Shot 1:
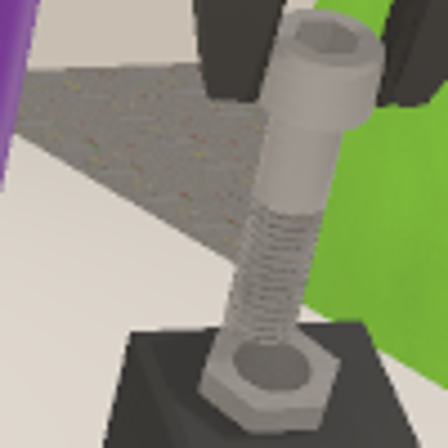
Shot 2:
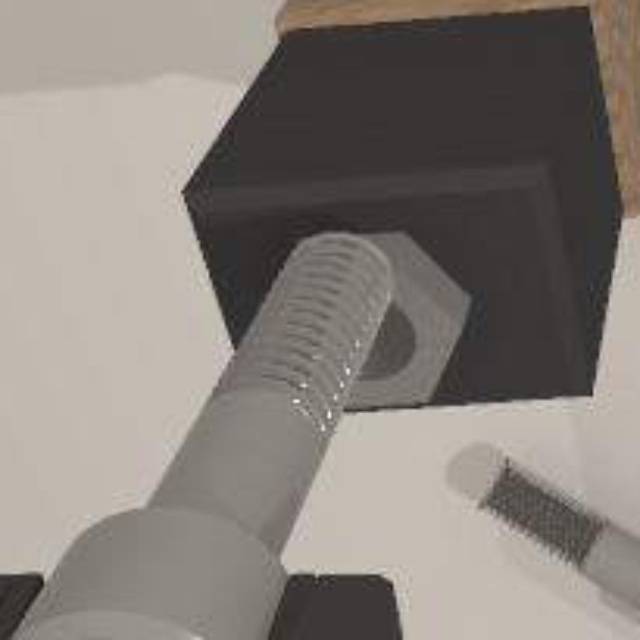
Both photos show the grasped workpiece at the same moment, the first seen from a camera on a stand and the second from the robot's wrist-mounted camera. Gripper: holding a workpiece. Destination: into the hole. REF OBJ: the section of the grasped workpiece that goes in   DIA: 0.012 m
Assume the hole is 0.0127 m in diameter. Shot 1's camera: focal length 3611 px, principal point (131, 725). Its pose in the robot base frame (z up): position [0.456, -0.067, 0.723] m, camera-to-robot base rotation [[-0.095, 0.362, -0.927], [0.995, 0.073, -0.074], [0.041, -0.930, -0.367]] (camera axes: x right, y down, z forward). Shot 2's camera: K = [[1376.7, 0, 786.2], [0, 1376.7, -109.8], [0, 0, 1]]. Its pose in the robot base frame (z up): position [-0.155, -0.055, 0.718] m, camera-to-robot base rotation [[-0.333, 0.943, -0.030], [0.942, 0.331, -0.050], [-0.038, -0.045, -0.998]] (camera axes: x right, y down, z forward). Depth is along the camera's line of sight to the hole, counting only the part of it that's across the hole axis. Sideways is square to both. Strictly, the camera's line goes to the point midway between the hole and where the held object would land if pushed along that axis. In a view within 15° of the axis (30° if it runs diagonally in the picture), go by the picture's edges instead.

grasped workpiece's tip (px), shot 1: (259, 324)
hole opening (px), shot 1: (272, 365)
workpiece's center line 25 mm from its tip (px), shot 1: (290, 194)
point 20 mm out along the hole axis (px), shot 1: (299, 269)
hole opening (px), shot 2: (358, 337)
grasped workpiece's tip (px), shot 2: (342, 276)
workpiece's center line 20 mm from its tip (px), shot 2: (278, 403)
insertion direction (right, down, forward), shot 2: [0.00, -0.41, 0.91]
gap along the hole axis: 0.7 mm
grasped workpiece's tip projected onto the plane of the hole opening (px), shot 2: (344, 272)
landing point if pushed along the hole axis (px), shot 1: (258, 327)
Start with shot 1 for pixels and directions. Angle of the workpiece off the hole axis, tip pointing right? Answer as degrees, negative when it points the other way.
2
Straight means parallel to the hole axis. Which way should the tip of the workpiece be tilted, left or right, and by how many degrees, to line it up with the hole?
Left, 2 degrees
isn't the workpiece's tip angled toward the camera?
yes
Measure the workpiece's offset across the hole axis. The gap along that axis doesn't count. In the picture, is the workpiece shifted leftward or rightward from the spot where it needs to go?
It's shifted leftward.
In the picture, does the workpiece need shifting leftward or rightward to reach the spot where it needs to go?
It needs shifting rightward.
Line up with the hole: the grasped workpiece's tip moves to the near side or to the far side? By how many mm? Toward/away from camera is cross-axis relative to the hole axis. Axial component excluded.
8.0 mm to the near side
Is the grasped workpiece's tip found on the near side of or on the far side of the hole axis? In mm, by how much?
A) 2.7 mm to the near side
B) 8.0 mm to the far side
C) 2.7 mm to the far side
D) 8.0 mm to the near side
B
